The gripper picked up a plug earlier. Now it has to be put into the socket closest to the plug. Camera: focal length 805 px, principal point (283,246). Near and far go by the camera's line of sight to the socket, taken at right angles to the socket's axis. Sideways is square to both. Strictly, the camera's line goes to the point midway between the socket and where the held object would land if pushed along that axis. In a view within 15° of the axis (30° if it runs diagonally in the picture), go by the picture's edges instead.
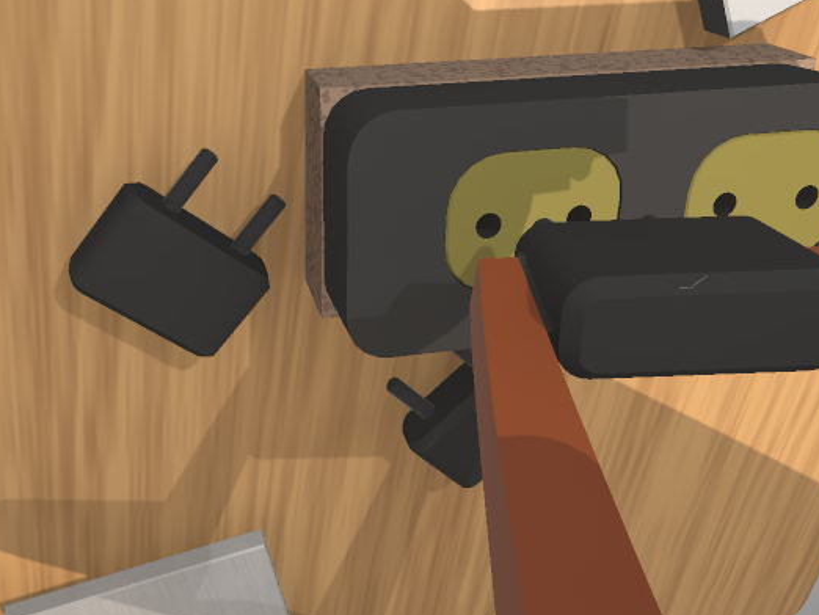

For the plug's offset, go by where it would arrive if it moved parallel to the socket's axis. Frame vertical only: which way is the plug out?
Toward the top
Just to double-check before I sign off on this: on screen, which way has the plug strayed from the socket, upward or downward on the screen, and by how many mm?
Upward, 5.7 mm
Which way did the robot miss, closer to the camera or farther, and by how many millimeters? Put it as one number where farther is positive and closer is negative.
+0.7 mm
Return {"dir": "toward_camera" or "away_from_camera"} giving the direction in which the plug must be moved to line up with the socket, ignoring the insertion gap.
{"dir": "toward_camera"}
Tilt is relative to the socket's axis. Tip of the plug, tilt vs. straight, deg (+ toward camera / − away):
-7°
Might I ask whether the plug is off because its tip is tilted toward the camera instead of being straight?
No
